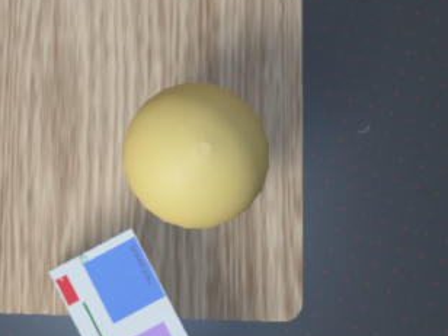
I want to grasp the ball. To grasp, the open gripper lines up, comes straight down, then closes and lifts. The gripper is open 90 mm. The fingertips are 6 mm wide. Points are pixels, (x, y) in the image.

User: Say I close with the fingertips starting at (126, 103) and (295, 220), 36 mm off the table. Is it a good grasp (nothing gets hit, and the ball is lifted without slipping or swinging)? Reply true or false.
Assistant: true
